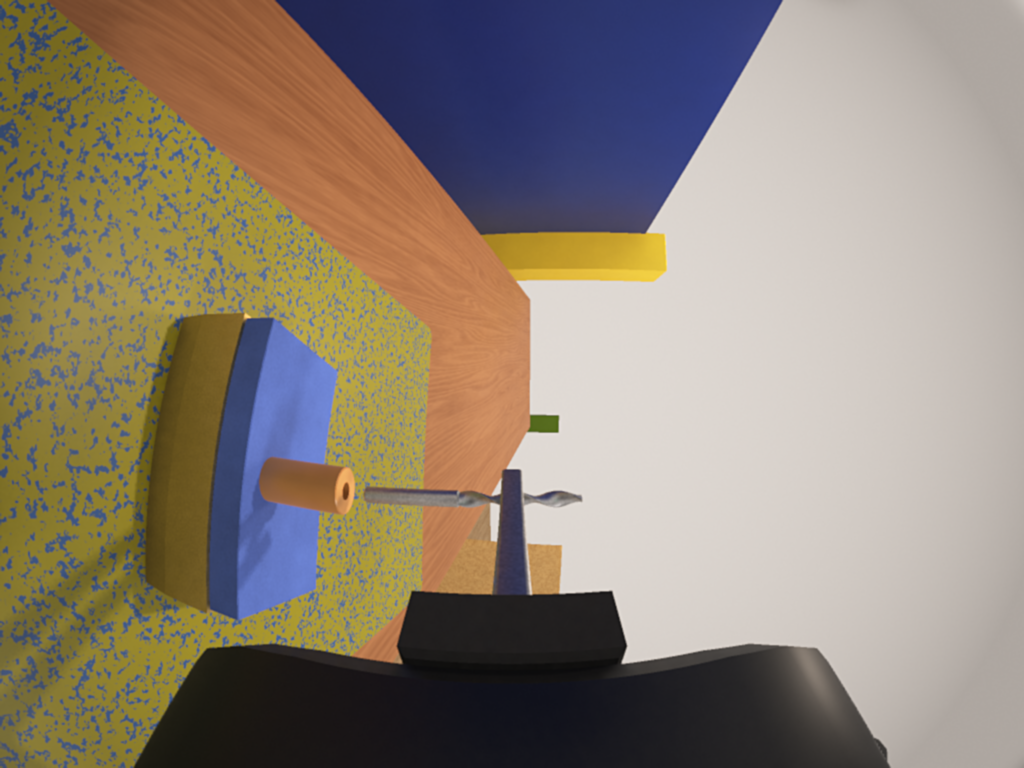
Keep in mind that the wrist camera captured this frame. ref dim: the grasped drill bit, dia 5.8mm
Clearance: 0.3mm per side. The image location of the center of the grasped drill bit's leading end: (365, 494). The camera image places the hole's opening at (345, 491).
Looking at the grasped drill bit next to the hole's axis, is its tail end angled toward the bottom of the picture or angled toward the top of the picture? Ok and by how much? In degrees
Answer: 3° up
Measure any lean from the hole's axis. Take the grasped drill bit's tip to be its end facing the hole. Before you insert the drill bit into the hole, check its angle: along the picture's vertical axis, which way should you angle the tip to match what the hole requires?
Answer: Up
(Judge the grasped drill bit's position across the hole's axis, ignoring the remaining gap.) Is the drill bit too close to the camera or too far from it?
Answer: Too far
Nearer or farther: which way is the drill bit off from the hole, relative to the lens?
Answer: Farther
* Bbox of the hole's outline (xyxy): [342, 482, 349, 500]
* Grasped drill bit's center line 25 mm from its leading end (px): (435, 498)
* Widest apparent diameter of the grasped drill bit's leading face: 13 px
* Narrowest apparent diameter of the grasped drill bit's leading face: 5 px
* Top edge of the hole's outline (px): (346, 482)
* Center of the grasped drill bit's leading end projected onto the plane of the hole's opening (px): (347, 491)
